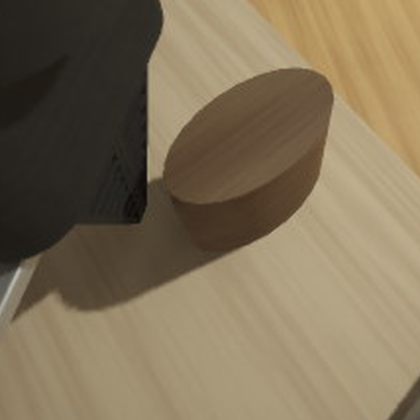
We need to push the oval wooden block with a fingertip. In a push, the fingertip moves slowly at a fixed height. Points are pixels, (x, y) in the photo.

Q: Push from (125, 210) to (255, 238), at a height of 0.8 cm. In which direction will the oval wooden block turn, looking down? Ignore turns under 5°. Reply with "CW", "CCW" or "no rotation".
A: CCW

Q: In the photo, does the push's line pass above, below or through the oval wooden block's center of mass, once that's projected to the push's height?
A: Below it

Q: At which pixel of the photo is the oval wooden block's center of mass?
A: (254, 163)
